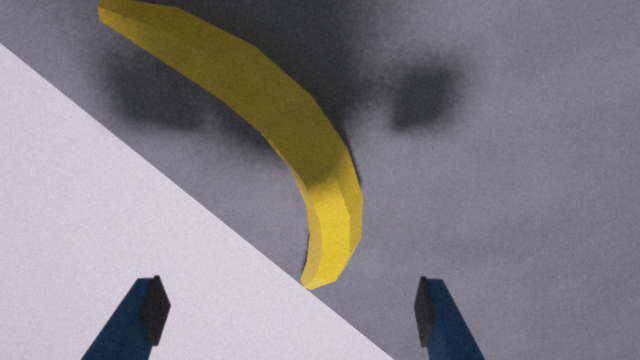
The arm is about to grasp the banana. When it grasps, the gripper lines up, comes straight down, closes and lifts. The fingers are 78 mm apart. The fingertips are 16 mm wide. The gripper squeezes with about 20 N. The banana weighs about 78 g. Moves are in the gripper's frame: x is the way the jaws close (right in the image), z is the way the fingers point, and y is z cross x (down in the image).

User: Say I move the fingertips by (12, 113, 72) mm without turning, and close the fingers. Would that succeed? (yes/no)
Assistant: no

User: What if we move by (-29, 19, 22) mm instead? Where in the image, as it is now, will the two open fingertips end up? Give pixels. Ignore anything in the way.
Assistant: (120, 270) and (324, 271)

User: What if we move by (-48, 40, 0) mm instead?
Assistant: (64, 354) and (272, 355)

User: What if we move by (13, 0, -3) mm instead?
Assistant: (204, 299) and (460, 300)

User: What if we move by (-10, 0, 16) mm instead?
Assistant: (150, 251) and (379, 251)

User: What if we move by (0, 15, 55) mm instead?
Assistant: (211, 205) and (389, 205)

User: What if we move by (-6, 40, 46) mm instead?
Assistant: (202, 258) and (372, 259)
